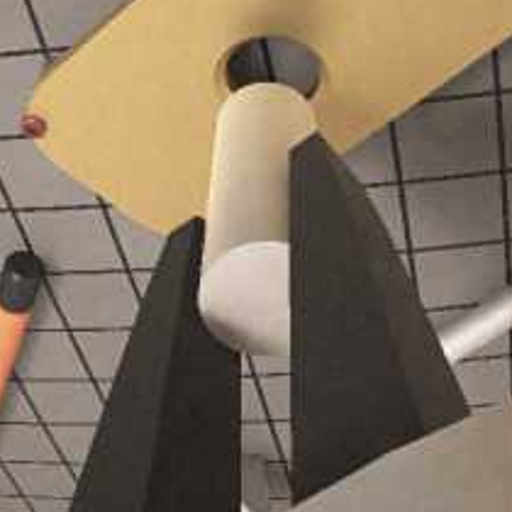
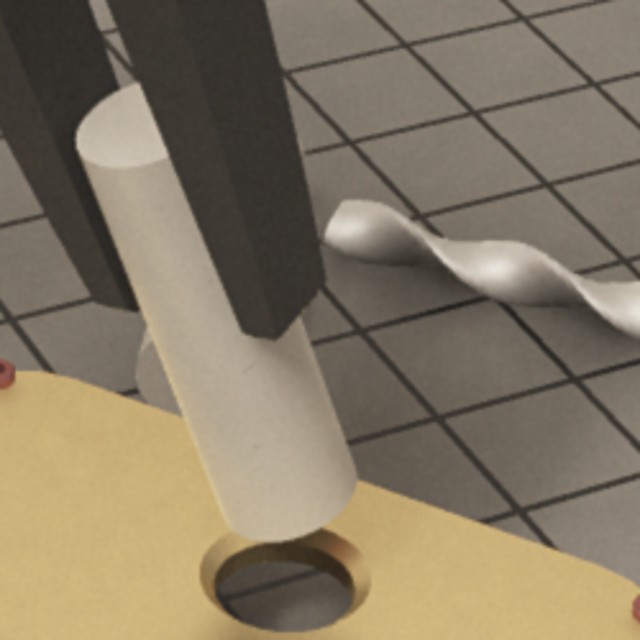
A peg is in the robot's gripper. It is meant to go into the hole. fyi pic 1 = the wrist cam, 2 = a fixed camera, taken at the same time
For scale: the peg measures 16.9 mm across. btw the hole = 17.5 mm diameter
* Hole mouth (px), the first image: (271, 82)
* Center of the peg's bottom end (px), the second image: (289, 492)
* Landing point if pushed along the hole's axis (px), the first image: (271, 81)
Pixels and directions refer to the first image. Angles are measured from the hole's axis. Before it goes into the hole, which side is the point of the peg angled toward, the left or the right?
It's angled toward the left.
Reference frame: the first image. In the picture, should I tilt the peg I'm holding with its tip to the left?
No
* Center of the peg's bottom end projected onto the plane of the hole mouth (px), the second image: (284, 576)
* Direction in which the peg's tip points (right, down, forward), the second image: [0.27, 0.80, 0.53]
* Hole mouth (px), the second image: (285, 575)
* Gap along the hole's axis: 12.9 mm
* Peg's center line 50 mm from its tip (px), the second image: (165, 166)
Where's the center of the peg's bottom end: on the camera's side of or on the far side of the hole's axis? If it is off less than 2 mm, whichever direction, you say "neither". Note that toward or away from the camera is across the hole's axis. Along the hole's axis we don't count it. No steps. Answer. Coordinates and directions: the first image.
neither
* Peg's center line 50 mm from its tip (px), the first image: (267, 274)
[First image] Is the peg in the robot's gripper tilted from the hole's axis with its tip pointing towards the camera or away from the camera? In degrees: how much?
Away, 19°
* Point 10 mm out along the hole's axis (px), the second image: (289, 511)
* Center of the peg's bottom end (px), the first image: (266, 128)
